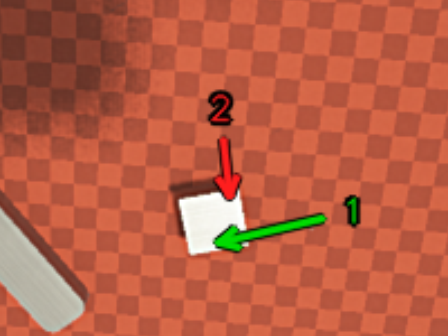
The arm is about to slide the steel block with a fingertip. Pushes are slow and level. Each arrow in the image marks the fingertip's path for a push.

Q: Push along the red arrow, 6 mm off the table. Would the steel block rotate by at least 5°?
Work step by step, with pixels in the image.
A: The push goes from [223, 140] to [229, 196].
In the image, it goes mostly down.
The center of mass is at [213, 216].
The push's line passes right of the center of mass.
Pushing down, right of the center of mass, turns it clockwise.
Answer: Yes.
